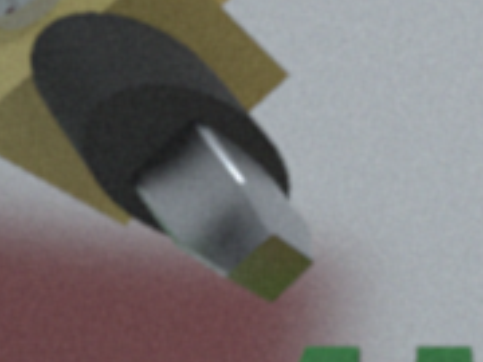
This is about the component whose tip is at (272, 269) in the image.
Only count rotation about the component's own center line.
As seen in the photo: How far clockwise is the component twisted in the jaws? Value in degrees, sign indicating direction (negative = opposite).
-5.5

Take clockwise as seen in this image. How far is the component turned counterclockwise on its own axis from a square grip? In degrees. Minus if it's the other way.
+5.5

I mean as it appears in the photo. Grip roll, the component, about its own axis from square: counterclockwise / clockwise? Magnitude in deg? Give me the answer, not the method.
5.5° counterclockwise
